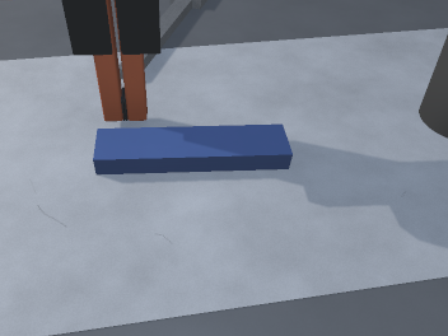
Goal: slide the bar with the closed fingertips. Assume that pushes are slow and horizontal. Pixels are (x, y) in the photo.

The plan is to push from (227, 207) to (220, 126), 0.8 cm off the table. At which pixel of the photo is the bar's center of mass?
(192, 148)

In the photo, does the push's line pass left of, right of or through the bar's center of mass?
Right of it

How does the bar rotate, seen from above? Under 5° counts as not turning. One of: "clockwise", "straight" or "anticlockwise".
anticlockwise
